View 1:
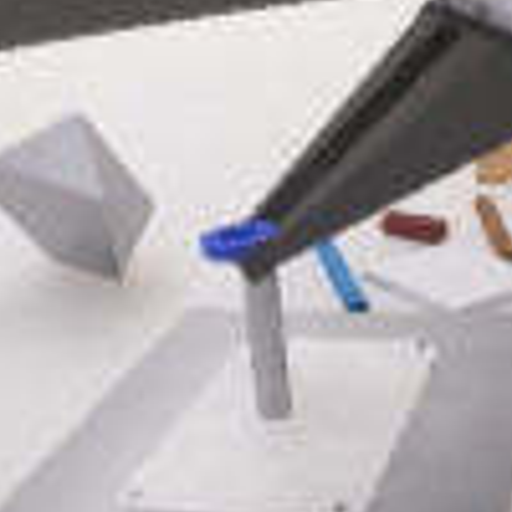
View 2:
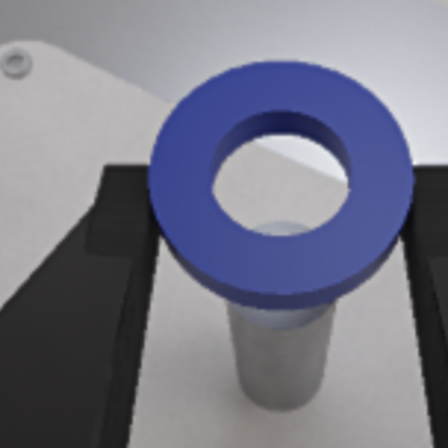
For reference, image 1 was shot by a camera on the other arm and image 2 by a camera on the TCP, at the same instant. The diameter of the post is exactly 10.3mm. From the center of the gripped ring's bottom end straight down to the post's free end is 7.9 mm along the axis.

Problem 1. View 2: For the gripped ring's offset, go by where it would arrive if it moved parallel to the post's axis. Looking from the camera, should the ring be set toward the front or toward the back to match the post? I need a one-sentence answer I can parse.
It should be set toward the front.
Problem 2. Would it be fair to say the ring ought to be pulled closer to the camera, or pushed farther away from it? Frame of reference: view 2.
pulled
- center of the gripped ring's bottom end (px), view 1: (240, 249)
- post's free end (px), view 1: (260, 274)
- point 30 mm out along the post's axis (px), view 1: (248, 170)
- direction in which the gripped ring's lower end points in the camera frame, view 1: [0.12, 0.95, 0.30]
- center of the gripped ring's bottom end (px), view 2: (281, 194)
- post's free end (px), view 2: (281, 274)
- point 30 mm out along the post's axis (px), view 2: (282, 139)
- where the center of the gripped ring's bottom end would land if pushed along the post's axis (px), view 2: (281, 225)
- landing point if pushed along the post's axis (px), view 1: (243, 277)
